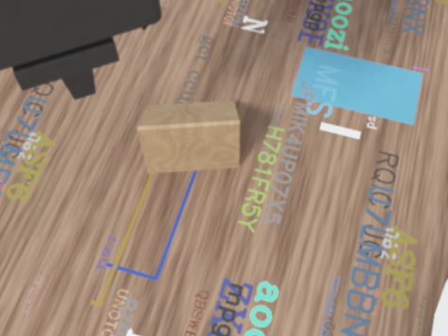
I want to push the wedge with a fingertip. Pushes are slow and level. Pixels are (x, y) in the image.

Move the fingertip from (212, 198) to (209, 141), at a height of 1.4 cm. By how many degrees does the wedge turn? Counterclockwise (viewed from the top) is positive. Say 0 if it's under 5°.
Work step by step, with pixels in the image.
In the image, it goes mostly up.
The center of mass is at (191, 132).
The push's line passes right of the center of mass.
Pushing up, right of the center of mass, turns it counterclockwise.
Answer: 23
